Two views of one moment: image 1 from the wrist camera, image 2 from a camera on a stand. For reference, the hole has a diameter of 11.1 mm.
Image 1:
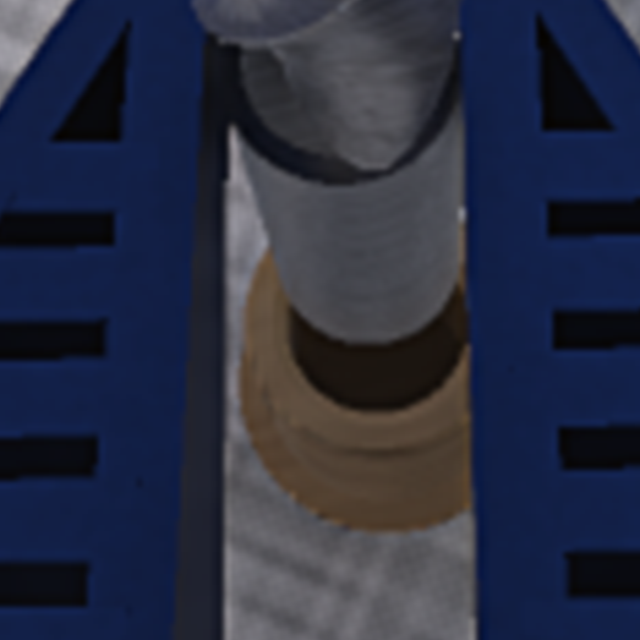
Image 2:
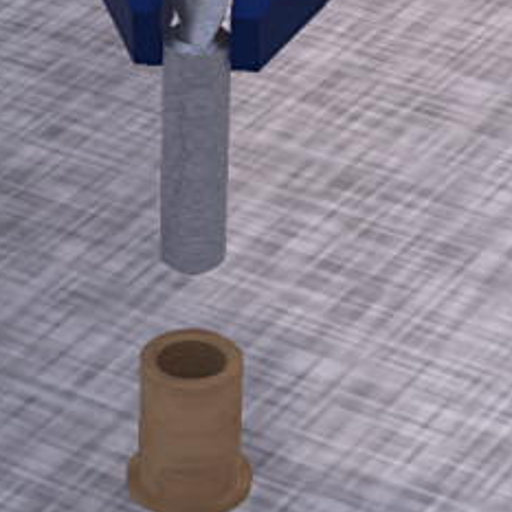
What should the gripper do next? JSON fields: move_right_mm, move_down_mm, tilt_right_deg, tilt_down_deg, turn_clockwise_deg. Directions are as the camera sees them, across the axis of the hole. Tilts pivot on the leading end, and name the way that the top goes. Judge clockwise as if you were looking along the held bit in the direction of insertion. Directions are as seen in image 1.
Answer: {"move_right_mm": -0.1, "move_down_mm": 0.3, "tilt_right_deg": 0, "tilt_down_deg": 0, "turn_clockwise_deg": 0}
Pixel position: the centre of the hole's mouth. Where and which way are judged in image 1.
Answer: [377, 320]
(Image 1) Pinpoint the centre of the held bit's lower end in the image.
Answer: [369, 254]
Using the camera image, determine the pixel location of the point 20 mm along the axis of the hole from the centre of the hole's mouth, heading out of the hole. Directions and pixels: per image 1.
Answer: [366, 251]
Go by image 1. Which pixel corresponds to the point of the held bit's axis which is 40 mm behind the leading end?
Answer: [338, 52]
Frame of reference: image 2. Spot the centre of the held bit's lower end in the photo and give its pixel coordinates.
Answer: [192, 260]
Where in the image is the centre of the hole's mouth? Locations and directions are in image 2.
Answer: [191, 356]
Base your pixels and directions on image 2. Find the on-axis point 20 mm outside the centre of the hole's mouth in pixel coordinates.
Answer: [193, 247]
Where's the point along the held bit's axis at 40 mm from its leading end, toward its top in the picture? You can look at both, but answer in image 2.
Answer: [197, 24]
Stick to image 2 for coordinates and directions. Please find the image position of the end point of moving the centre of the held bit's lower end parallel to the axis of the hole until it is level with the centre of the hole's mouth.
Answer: [190, 357]
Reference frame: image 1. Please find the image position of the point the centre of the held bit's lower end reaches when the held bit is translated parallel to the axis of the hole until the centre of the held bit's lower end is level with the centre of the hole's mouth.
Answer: [378, 315]
